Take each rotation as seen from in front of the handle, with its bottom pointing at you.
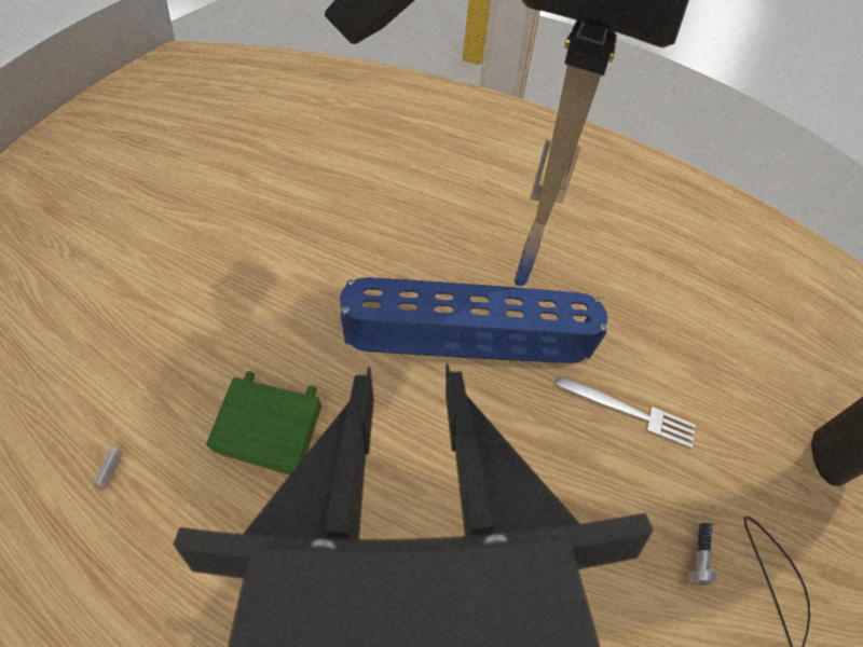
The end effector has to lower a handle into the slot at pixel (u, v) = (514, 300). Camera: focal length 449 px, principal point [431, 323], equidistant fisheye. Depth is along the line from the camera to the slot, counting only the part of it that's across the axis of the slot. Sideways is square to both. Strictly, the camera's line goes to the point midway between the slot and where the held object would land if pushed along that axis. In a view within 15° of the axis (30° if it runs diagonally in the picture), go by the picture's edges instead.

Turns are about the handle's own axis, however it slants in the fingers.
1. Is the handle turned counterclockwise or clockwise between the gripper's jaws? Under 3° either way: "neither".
clockwise
